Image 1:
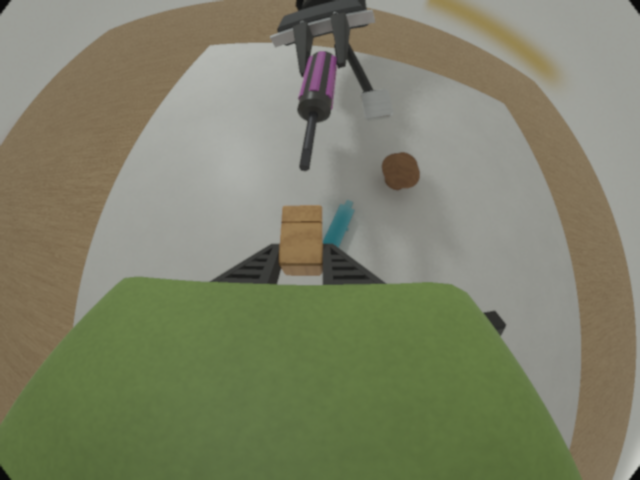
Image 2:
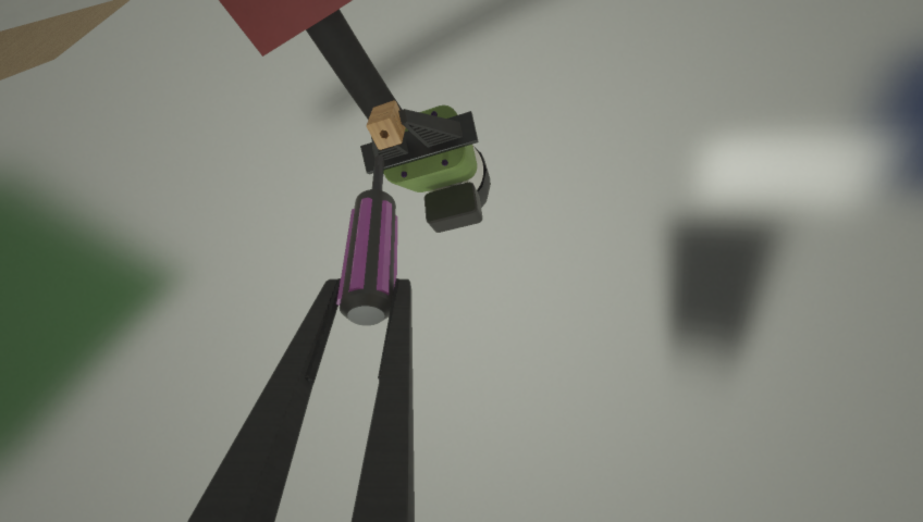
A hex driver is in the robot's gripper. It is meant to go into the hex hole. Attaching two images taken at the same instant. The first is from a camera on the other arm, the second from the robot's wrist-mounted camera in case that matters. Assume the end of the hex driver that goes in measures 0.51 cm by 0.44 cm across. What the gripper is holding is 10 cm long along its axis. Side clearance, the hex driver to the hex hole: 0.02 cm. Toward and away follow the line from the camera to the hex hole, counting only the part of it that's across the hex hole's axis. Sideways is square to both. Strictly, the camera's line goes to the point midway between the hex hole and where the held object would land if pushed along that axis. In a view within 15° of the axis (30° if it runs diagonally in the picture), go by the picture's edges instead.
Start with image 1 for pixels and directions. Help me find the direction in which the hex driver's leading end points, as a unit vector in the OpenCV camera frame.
[-0.10, 0.94, -0.32]
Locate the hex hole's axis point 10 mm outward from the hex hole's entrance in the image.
(304, 194)
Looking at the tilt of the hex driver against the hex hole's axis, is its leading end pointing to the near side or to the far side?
Far side
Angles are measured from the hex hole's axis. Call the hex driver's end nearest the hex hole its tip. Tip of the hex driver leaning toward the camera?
No
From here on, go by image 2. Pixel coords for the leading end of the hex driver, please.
(379, 158)
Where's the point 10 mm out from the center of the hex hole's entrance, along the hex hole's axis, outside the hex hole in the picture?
(381, 143)
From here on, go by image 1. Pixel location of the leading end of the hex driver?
(304, 169)
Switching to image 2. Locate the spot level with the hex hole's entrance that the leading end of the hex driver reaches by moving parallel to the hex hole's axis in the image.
(385, 138)
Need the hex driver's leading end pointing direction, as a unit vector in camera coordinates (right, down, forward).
[-0.11, -0.75, 0.65]
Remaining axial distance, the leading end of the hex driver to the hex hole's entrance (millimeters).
22 mm
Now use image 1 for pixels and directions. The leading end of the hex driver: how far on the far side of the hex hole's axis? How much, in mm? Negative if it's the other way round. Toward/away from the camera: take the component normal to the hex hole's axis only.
-3
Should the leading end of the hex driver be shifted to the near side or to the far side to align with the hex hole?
Far side
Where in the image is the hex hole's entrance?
(303, 214)
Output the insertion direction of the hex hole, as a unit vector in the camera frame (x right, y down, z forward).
[0.00, 0.93, -0.38]
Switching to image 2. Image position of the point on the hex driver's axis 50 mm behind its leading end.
(374, 219)
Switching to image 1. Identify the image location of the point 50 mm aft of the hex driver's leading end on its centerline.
(315, 100)
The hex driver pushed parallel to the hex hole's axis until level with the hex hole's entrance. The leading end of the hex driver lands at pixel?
(302, 211)
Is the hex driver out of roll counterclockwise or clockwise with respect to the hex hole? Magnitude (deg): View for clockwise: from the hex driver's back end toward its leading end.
Hard to tell from this view: somewhere between 26.0° clockwise and 2.0° counterclockwise. A closer look or another angle would help.
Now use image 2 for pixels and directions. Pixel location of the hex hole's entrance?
(384, 134)
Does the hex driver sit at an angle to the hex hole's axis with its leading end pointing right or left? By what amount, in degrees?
Left, 6.3°
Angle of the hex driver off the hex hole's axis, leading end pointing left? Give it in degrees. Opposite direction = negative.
+6.3
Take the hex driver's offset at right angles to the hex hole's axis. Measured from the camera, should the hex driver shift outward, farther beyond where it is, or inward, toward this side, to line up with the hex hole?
Inward
